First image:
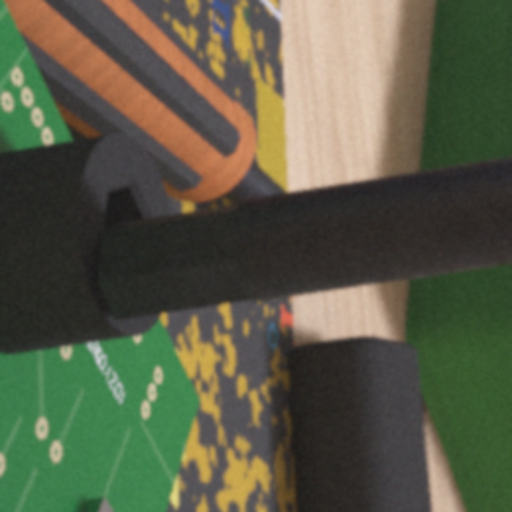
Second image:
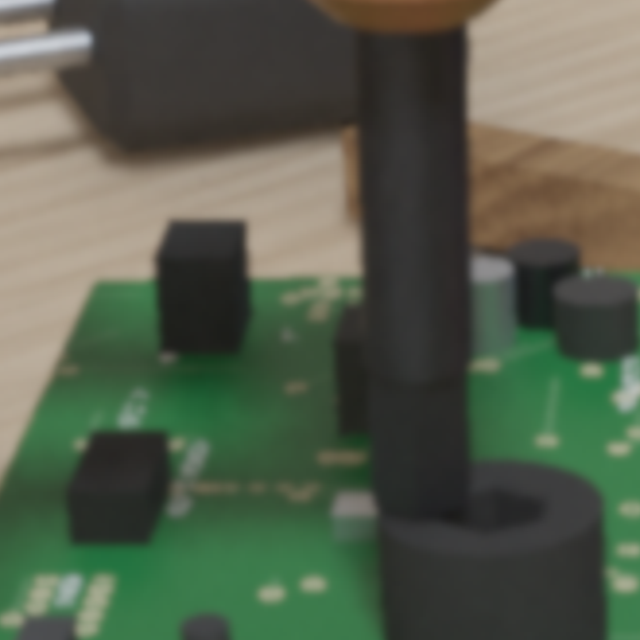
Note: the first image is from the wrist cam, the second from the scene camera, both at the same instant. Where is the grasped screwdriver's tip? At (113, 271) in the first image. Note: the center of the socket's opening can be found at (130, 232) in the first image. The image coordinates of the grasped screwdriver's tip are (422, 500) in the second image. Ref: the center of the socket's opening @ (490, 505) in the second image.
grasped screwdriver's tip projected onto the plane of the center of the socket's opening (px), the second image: (422, 504)
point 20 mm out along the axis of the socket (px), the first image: (392, 190)
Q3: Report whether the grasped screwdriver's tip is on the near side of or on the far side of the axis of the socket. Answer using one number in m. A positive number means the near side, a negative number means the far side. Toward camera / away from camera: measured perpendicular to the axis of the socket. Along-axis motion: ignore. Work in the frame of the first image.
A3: 0.0037
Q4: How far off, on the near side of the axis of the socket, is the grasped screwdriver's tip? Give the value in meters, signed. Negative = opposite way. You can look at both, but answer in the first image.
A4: 0.0037
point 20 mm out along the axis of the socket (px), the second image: (477, 213)
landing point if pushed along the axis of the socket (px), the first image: (110, 271)
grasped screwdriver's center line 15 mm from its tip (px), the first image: (321, 239)
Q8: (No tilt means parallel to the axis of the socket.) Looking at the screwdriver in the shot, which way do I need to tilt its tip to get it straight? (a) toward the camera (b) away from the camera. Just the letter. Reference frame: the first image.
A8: b
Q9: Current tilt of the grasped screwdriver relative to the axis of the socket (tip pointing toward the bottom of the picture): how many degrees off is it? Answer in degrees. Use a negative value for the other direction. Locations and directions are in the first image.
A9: 0
